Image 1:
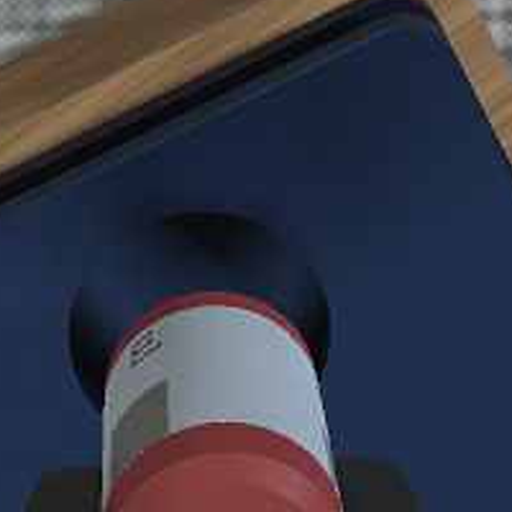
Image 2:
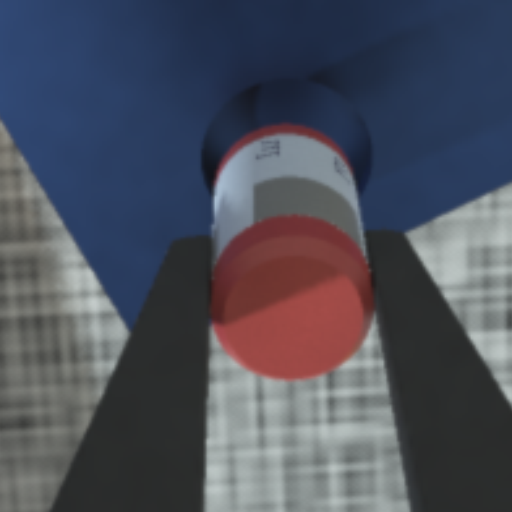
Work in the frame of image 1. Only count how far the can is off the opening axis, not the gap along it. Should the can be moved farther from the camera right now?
No

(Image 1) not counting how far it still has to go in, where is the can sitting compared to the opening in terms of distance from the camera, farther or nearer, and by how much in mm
farther, 0.8 mm

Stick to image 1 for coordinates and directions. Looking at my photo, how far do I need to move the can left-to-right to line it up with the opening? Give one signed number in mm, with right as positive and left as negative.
-0.9 mm

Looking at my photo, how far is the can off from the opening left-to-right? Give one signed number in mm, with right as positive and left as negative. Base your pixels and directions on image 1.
+0.9 mm

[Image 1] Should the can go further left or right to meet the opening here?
left
